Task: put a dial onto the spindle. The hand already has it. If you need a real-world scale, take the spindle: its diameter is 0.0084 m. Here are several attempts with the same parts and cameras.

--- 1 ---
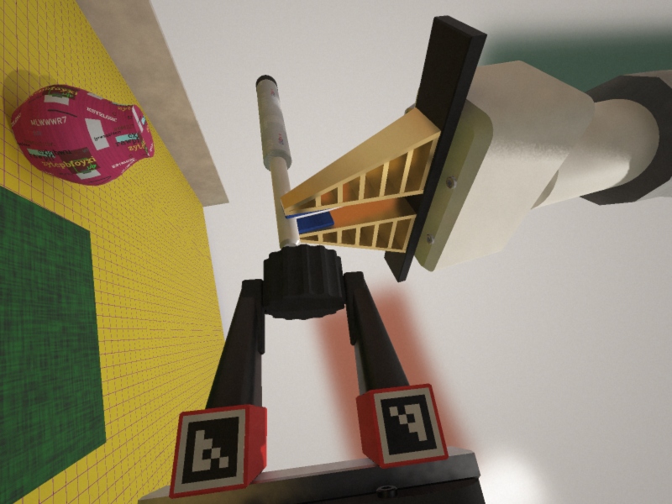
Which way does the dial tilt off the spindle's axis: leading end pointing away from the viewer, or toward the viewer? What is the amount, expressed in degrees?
10° toward

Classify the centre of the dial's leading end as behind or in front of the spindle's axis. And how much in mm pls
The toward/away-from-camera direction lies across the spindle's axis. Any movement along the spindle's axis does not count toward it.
0.1 mm behind

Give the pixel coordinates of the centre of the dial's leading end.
(302, 263)

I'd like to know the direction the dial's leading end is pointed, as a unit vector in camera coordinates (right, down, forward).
[-0.11, -0.87, 0.48]

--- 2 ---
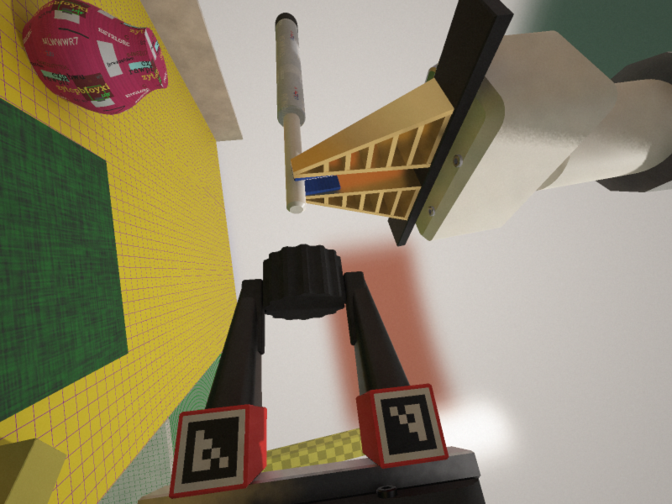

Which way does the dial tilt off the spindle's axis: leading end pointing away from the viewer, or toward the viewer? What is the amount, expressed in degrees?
0°

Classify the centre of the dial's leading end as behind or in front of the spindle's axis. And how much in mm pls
0.7 mm in front

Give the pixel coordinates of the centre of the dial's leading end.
(302, 263)

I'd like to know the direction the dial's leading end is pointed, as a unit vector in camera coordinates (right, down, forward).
[-0.11, -0.87, 0.48]

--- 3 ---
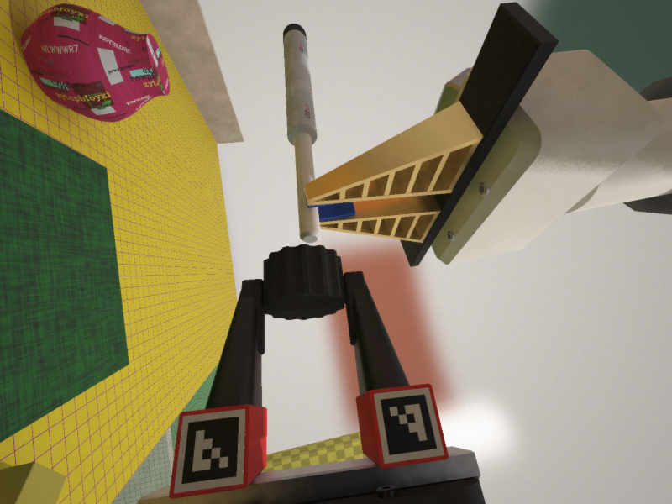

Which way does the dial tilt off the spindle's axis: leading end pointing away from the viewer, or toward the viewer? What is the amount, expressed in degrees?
0°

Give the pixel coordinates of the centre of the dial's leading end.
(302, 263)

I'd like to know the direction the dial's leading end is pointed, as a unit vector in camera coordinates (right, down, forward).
[-0.11, -0.87, 0.48]

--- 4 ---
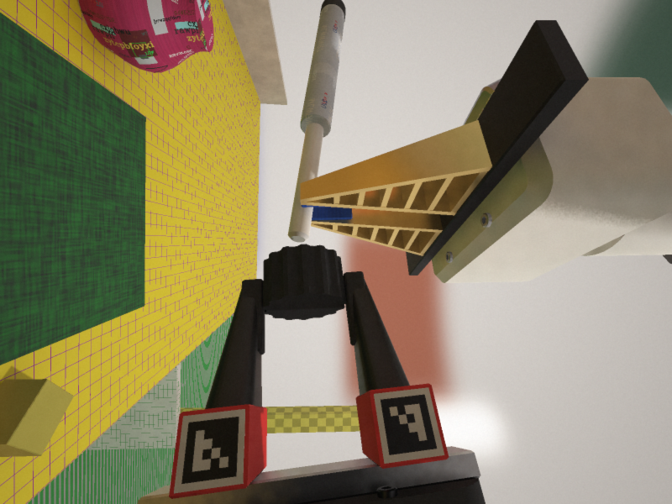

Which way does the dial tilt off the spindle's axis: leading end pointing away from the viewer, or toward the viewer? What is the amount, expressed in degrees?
7° away

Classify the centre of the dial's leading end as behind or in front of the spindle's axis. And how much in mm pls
0.3 mm behind

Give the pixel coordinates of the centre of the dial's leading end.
(302, 263)

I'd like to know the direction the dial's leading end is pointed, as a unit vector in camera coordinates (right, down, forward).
[-0.11, -0.87, 0.48]

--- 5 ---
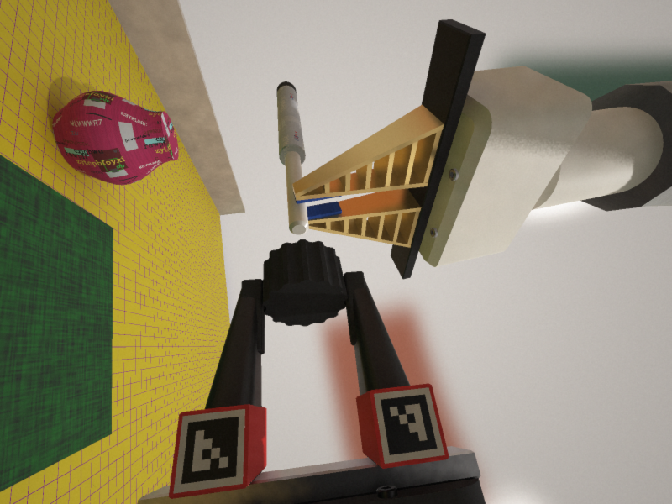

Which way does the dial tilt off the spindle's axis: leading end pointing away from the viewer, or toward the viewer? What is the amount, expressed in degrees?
0°

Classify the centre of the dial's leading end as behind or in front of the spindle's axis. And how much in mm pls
1.4 mm behind

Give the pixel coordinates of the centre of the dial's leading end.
(302, 266)

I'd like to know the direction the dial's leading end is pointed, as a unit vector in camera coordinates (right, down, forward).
[-0.14, -0.73, 0.67]

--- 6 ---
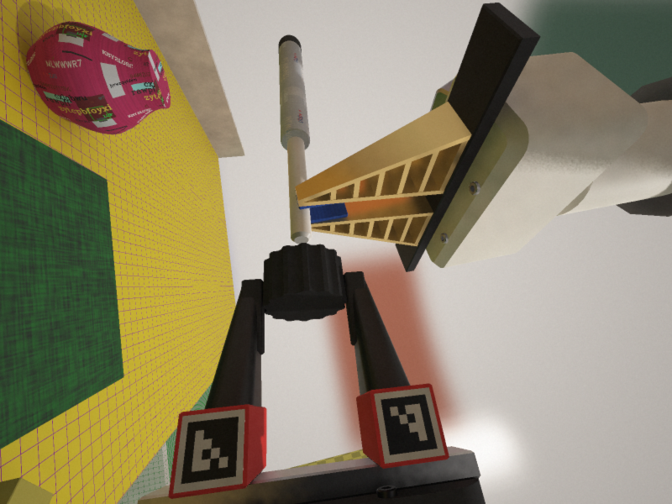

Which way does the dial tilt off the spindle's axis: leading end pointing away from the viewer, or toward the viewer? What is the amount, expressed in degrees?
0°

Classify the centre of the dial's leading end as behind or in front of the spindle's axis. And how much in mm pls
1.3 mm behind

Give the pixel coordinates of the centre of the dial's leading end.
(303, 263)

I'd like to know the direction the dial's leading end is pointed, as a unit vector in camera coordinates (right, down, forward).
[-0.11, -0.85, 0.52]

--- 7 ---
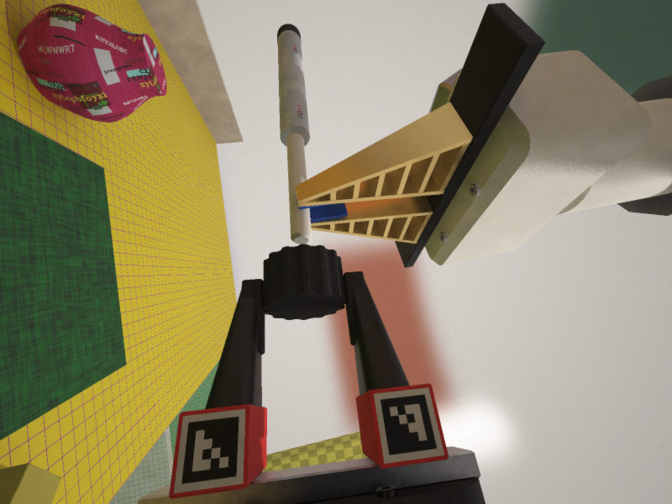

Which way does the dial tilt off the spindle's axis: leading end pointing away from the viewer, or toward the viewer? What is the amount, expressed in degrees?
0°

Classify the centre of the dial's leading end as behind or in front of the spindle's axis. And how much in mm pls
0.0 mm

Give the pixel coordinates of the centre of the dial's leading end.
(302, 263)

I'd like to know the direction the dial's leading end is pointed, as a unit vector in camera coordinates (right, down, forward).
[-0.11, -0.87, 0.48]

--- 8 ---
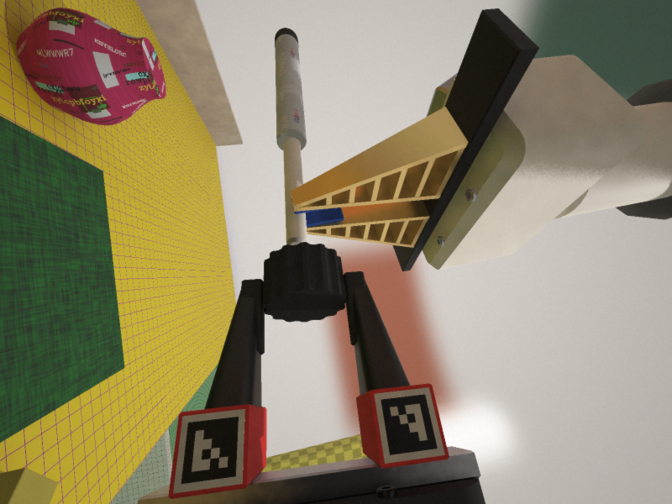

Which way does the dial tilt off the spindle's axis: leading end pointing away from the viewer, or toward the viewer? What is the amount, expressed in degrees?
4° away

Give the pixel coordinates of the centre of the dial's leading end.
(303, 264)

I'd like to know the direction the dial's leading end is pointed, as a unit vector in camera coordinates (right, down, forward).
[-0.11, -0.83, 0.55]
